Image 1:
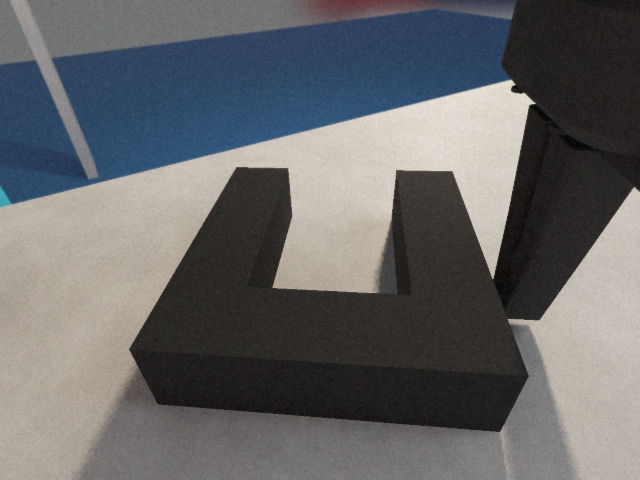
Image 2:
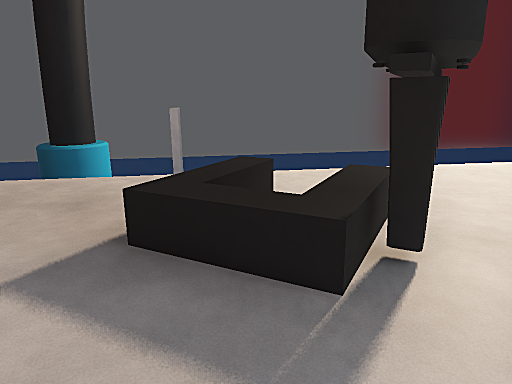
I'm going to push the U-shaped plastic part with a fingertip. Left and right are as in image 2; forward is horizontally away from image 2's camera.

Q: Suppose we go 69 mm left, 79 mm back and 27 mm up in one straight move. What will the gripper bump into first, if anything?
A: The U-shaped plastic part
